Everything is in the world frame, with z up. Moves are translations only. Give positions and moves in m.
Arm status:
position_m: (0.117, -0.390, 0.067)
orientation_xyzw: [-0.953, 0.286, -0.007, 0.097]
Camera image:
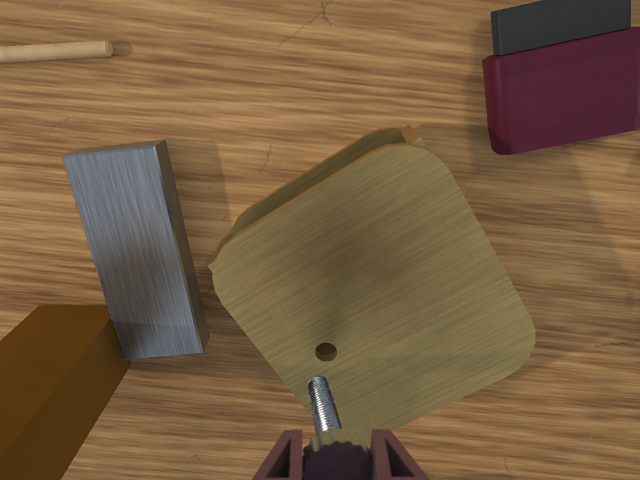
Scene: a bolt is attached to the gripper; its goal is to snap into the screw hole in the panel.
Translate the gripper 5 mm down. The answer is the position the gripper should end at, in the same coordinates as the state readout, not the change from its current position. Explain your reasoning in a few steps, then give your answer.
Now at (0.117, -0.390, 0.067)
Move by (0.000, 0.000, -0.005)
x: 0.117 + 0.000 = 0.117
y: -0.390 + 0.000 = -0.390
z: 0.067 - 0.005 = 0.062
So: (0.117, -0.390, 0.062)

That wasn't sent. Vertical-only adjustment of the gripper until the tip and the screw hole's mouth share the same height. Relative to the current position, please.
(0.000, 0.000, -0.010)
